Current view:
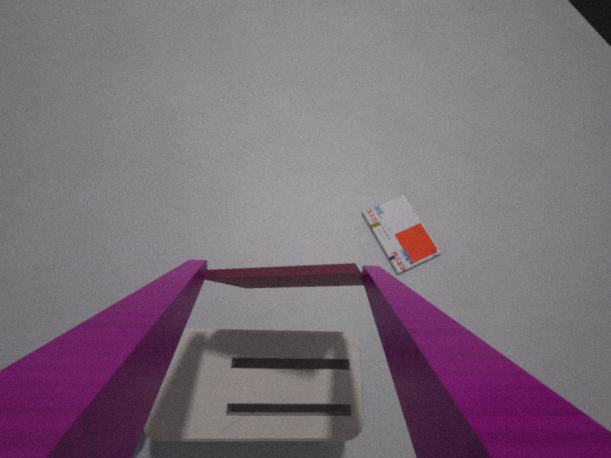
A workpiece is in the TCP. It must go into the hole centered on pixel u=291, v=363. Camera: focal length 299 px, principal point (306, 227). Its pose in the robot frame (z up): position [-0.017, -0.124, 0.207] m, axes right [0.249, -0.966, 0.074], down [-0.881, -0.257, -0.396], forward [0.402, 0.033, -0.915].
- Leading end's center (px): (302, 283)
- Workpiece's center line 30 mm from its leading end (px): (281, 274)
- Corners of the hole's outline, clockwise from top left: (232, 357), (348, 359), (349, 369), (230, 368)
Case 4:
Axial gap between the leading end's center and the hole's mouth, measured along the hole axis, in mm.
Unclear from nearly end-on: roughly 12 to 30 mm. A look from the side would help.
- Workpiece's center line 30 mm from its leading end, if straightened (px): (307, 265)
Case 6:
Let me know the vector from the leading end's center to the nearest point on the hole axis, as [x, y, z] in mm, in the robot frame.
[-35.7, -4.9, 0.0]
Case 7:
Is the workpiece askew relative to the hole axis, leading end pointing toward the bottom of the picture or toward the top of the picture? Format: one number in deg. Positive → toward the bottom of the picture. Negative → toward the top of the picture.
-6
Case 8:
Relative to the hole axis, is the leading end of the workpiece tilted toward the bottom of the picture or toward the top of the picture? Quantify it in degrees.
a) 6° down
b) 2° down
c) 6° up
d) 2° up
c
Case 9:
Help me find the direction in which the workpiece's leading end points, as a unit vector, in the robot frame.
[0.19, -0.30, -0.94]
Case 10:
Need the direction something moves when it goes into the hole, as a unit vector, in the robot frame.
[0.00, 0.00, -1.00]
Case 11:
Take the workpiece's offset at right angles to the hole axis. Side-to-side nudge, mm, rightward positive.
-4.2 mm
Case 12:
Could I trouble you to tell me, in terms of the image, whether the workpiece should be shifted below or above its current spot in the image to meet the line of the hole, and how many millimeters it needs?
Below, 35.7 mm
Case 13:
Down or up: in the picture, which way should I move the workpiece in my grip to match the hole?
down
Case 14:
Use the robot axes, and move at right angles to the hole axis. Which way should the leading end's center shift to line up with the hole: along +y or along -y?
-y
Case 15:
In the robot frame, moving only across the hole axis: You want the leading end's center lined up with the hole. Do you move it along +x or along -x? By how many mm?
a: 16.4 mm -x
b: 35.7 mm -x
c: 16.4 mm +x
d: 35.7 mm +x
b
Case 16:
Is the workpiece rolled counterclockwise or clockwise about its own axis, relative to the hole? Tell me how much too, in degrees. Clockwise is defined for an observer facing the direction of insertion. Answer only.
0°
